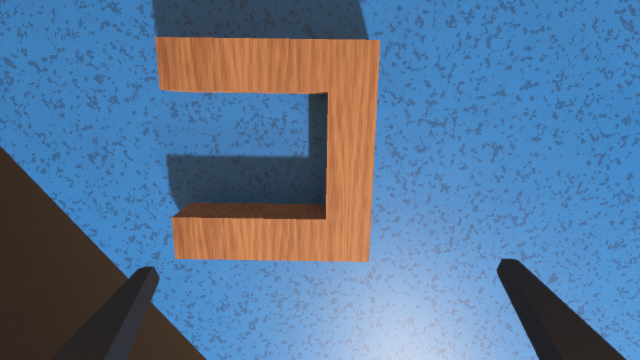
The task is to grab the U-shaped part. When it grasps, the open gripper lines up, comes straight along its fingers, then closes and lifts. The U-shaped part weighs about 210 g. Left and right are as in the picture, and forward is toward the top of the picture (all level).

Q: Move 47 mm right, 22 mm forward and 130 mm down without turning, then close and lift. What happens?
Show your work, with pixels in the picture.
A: Open fingertips: (313, 150) and (470, 145)
Their height above the table: 12 mm
Way in: clear.
The fingers overlap it by 26 mm from their tips.
Width at the pads: 28 mm
Once gripped, the pads press on it head-on.
Weight: about 210 g
Center of mass: (291, 154)
The pads can hold that.
Answer: It's held firmly, and lifts cleanly.
